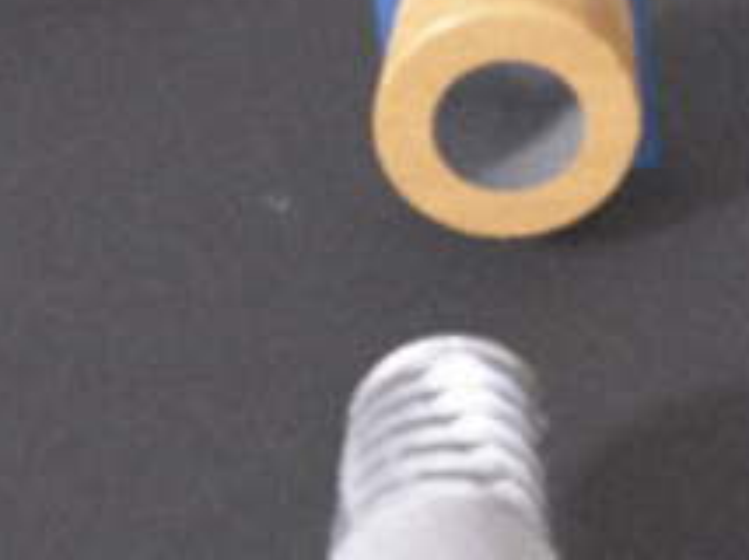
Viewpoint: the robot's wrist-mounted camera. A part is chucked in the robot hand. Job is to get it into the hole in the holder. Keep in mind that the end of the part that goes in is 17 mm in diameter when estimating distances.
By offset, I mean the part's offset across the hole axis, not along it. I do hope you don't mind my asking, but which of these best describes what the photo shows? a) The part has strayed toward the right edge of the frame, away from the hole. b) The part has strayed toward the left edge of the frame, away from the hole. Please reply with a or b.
b
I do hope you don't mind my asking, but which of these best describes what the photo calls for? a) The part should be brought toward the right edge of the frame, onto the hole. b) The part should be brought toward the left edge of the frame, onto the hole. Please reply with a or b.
a
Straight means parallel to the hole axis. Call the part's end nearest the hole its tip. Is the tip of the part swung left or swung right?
It's swung left.
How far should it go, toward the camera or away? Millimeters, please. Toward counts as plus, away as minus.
+2 mm
